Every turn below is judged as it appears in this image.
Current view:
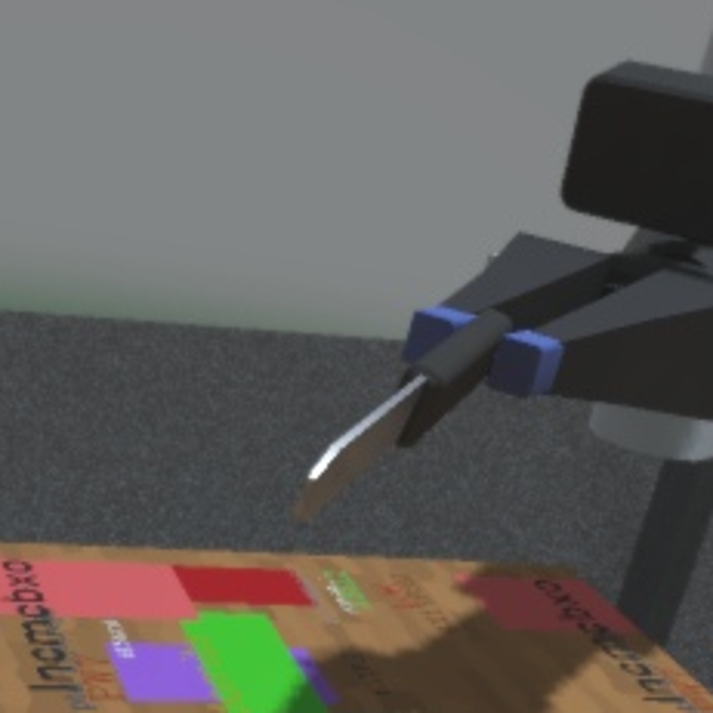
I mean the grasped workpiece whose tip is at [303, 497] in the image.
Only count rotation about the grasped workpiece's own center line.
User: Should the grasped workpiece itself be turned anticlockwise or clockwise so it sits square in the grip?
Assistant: Anticlockwise

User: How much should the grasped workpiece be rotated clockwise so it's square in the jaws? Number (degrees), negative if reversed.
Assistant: -13
